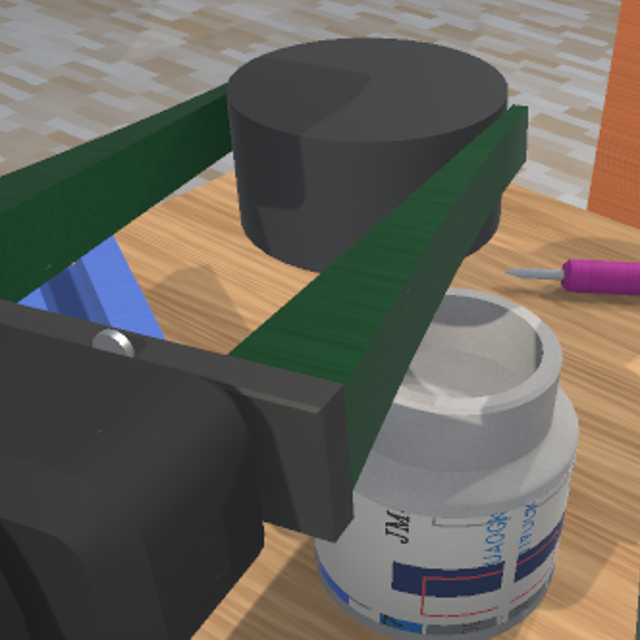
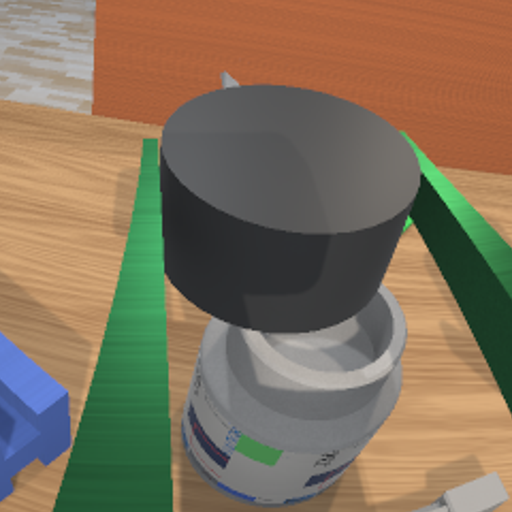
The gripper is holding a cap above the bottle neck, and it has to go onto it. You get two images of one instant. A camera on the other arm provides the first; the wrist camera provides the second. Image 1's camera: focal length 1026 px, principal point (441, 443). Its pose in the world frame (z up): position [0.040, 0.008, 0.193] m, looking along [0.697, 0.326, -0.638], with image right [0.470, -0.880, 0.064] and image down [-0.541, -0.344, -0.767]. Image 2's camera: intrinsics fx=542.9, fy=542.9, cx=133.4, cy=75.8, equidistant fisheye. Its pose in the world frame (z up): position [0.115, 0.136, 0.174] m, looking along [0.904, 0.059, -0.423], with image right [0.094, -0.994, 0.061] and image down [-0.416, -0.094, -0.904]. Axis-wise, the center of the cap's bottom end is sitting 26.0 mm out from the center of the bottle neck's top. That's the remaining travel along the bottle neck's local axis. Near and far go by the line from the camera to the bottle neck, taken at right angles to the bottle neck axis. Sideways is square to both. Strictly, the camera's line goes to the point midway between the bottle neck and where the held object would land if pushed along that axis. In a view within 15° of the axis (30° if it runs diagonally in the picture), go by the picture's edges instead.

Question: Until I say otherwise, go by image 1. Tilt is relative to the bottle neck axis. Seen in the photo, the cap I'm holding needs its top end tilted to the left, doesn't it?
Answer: No
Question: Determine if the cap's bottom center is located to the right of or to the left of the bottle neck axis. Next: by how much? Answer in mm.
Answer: left, 19 mm
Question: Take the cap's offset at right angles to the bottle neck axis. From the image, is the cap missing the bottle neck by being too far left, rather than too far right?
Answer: Yes
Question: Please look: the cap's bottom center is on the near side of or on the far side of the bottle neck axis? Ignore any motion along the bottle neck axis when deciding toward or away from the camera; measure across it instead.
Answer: far side
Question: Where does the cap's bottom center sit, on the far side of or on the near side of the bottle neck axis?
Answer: far side
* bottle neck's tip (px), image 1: (452, 342)
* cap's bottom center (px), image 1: (371, 212)
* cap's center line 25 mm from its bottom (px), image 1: (368, 95)
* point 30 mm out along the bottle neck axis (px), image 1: (463, 219)
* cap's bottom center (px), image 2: (272, 242)
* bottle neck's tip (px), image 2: (325, 313)
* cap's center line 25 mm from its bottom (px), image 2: (292, 153)
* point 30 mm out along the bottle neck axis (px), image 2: (358, 229)
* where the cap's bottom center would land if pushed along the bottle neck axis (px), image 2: (250, 314)
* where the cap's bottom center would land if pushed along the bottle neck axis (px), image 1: (369, 317)
